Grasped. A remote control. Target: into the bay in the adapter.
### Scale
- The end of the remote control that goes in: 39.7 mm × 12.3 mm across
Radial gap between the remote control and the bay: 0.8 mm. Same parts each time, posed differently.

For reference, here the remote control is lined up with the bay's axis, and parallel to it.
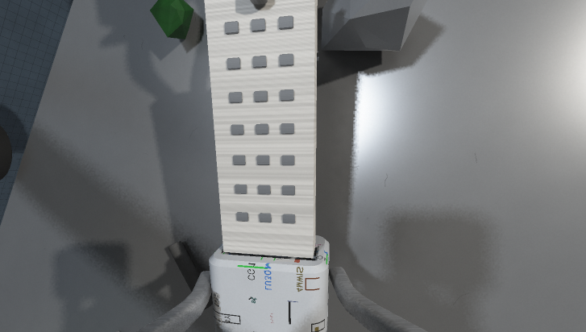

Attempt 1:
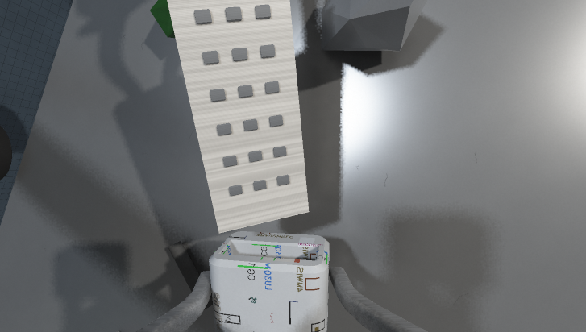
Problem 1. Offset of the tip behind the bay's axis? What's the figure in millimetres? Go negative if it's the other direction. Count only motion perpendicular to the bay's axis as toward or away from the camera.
1.9

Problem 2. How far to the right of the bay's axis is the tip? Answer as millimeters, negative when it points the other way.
-3.0

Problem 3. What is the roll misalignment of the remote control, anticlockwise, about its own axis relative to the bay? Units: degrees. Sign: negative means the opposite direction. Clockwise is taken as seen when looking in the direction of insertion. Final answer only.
26.7

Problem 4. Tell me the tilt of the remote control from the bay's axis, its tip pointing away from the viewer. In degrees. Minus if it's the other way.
7.0

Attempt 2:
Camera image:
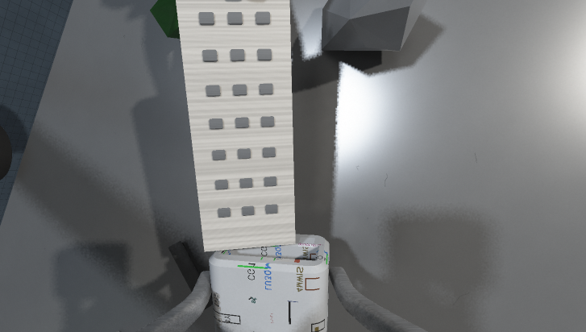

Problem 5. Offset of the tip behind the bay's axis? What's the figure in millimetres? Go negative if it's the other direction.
2.8

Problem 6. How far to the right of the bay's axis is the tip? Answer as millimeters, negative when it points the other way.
-8.8

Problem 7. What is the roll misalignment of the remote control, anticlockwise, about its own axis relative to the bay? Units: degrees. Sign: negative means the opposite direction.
18.2

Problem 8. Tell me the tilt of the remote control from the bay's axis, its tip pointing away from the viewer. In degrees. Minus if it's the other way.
0.9

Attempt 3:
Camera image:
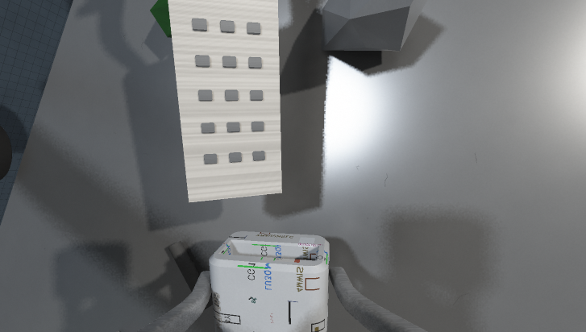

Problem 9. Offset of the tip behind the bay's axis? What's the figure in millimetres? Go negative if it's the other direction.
5.0

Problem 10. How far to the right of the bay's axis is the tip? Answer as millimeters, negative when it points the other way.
-14.4

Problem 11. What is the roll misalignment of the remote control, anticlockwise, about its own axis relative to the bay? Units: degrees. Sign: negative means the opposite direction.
29.4

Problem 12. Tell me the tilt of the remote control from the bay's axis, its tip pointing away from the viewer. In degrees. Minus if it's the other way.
0.0
